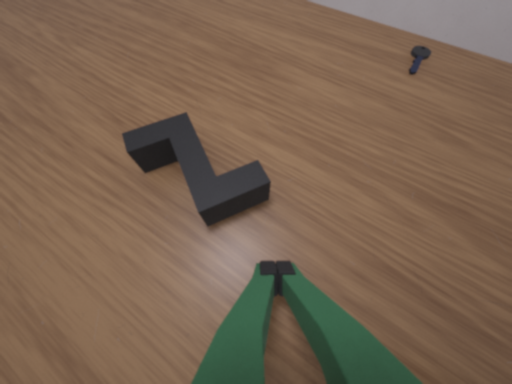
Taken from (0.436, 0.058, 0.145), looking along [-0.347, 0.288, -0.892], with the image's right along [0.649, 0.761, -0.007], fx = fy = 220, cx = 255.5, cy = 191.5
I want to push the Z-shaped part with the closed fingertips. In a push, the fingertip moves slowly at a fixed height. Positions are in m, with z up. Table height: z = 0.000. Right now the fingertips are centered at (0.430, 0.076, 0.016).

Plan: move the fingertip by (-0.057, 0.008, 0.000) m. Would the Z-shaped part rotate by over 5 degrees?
No.

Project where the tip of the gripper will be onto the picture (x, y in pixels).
(224, 193)
